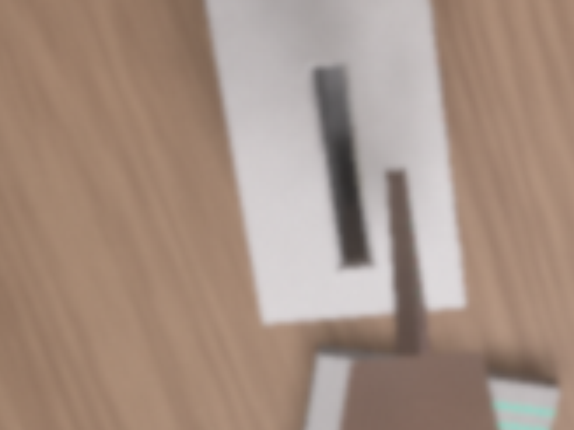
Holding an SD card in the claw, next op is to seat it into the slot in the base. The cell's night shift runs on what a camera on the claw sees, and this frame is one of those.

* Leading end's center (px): (407, 243)
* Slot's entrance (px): (341, 169)
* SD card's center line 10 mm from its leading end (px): (413, 323)
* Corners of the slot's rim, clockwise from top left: (311, 70), (342, 67), (370, 263), (340, 265)
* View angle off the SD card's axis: 51.0°
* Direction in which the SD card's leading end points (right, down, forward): [0.01, -0.60, 0.80]
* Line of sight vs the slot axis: 31.2°
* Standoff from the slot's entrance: 8.9 mm
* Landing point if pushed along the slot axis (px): (405, 198)
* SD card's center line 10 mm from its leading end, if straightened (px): (409, 301)
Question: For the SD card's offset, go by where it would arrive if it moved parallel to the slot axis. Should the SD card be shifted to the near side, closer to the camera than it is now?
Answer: Yes
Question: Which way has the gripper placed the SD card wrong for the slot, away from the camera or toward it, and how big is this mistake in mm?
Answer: Away from the camera, 3.7 mm.
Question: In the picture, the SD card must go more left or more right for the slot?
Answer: More left
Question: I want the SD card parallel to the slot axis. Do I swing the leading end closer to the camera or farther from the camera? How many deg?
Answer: 16.8° farther
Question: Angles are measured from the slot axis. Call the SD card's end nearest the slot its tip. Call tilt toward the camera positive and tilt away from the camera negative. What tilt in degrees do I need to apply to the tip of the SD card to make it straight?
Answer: -16.8°
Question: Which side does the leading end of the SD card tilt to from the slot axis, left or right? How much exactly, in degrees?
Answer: 2.2° left
